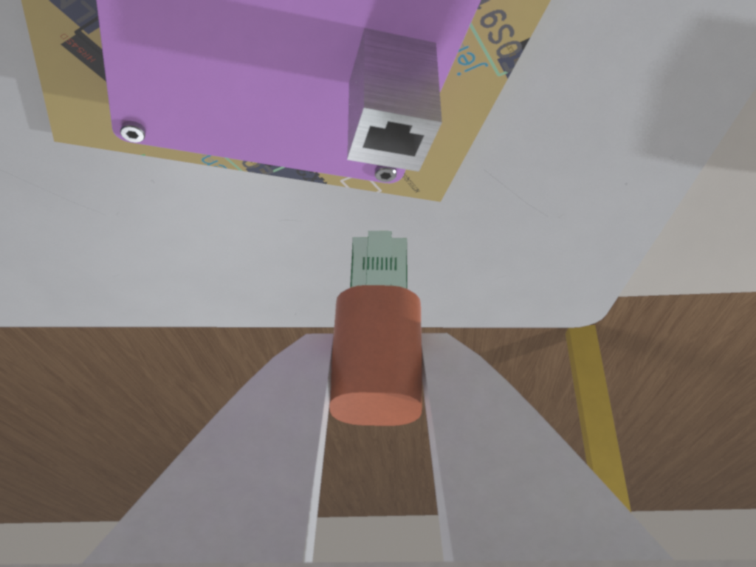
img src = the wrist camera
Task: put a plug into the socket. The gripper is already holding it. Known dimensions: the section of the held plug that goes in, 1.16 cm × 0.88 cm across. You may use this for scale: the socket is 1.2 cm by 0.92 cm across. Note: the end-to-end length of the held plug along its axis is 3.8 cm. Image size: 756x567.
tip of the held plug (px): (379, 246)
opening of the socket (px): (393, 141)
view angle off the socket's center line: 47 deg
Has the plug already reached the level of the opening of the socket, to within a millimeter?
no
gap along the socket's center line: 19.5 mm
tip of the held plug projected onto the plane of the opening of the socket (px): (379, 176)
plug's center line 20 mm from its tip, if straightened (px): (380, 328)
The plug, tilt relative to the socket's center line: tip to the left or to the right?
right
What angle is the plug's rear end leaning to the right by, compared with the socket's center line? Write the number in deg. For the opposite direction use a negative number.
-2
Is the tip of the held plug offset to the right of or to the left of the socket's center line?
left
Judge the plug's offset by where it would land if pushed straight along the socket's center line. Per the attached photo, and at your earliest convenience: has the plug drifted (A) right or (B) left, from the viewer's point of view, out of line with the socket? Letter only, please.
B
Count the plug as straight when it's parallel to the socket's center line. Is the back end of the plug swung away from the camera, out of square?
No
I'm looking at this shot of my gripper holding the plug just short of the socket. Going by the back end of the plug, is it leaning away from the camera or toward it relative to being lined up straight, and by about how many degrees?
Toward the camera, 4°
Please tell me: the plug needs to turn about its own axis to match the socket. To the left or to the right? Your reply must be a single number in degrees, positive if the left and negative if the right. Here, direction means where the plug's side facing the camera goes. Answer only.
-14
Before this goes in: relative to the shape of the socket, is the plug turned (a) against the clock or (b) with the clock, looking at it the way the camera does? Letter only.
a
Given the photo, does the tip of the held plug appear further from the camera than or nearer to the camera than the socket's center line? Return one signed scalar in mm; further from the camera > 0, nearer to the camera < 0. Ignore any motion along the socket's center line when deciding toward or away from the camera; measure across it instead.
11.5
